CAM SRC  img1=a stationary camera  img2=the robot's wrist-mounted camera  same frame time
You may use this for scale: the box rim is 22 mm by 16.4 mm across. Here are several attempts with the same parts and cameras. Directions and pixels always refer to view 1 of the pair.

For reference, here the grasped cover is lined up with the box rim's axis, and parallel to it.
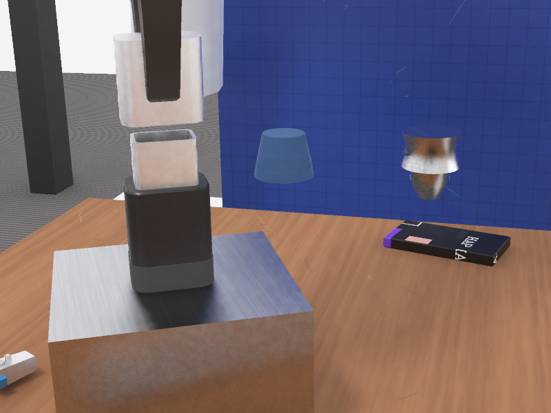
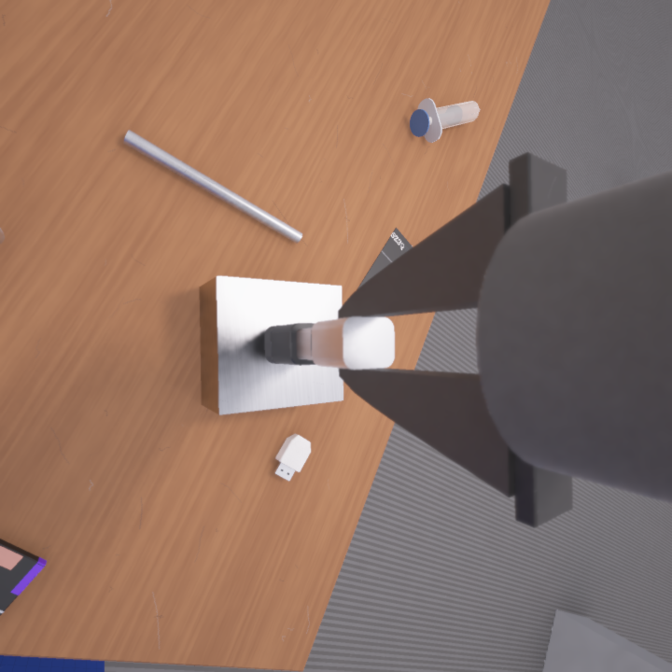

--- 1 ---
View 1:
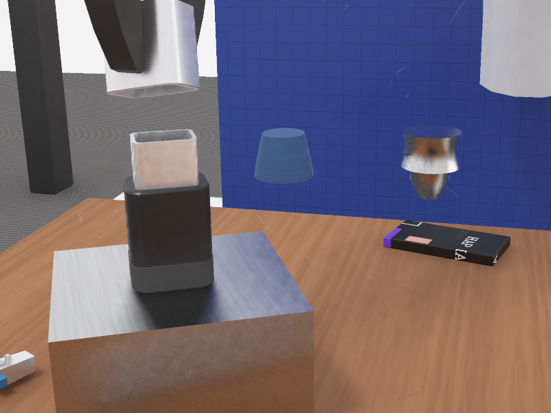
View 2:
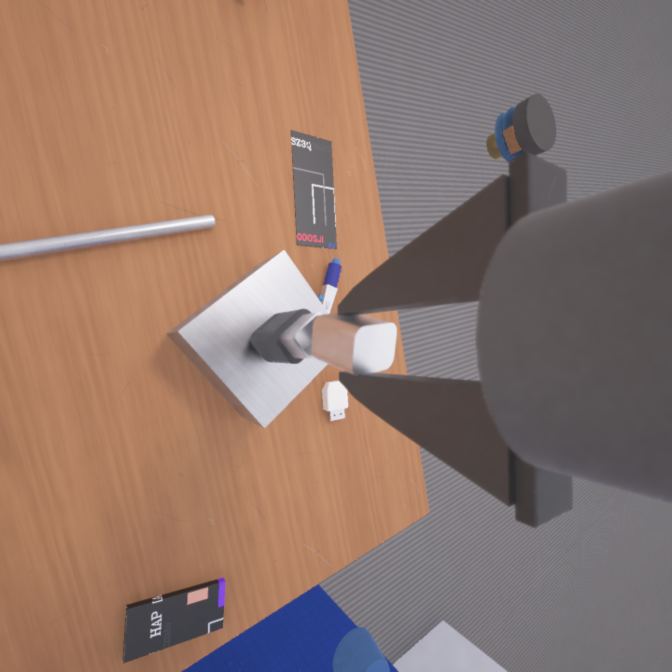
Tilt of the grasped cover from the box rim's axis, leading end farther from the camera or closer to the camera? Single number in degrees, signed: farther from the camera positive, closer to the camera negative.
-18.3
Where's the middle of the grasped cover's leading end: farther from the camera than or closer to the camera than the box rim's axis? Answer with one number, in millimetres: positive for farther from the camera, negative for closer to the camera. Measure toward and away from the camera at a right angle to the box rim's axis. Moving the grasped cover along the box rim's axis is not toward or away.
1.8
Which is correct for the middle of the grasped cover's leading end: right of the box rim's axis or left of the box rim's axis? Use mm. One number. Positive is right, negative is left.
-2.0
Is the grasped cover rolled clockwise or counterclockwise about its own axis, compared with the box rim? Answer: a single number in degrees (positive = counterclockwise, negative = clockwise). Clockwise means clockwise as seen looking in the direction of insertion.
-34.1
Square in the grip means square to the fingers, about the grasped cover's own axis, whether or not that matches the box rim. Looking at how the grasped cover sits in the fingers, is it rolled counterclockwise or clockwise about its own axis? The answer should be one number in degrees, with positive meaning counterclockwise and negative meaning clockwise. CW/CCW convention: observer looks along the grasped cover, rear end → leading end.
6.5

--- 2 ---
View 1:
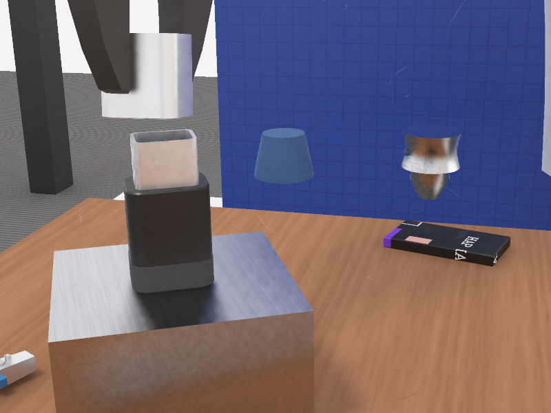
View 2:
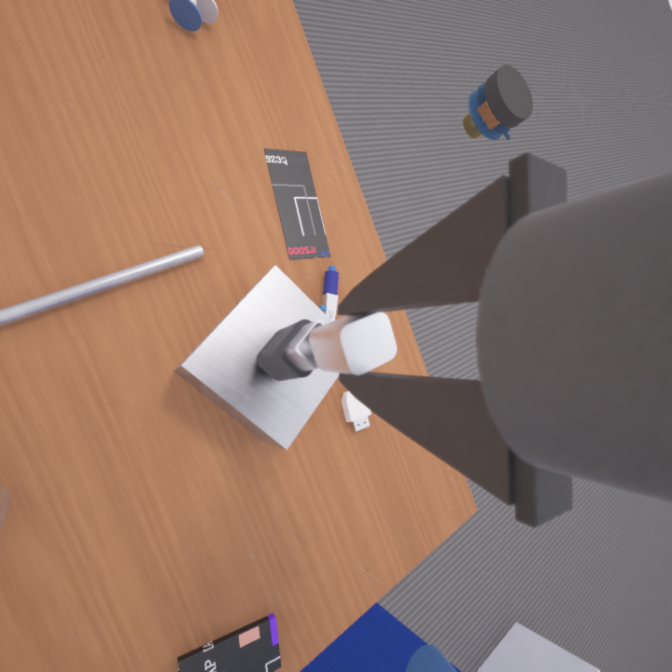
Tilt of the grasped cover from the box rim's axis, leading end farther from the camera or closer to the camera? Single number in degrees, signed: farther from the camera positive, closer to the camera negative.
-7.4
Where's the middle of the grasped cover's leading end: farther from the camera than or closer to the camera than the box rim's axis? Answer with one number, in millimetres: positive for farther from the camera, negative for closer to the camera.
5.4
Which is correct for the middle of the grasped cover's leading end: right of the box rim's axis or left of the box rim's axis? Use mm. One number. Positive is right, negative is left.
-4.7
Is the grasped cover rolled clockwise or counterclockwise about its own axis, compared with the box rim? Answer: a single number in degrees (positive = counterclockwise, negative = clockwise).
-27.9
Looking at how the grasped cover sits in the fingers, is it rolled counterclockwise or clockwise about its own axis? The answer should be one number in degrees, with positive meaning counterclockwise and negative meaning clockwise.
18.9

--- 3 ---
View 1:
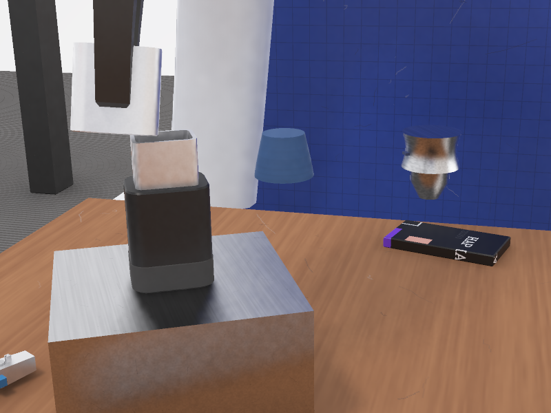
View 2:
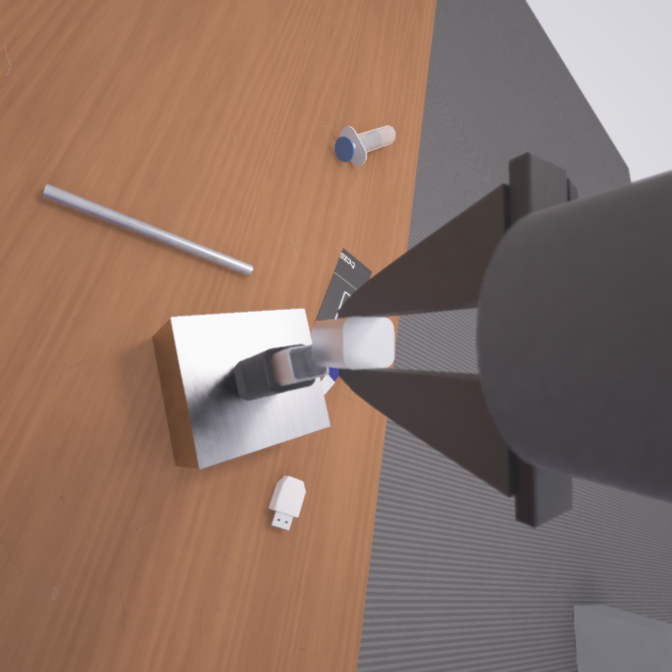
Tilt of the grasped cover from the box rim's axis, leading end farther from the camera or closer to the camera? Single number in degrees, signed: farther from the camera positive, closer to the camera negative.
-11.4
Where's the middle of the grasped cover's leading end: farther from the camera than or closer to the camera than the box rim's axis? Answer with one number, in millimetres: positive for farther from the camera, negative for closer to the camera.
-7.4
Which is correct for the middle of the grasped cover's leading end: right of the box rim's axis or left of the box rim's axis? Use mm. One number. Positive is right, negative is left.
-15.8
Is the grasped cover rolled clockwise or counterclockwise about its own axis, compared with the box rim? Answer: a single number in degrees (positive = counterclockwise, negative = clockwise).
-6.5
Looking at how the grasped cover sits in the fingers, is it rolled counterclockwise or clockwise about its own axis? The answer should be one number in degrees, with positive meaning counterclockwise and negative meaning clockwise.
0.0
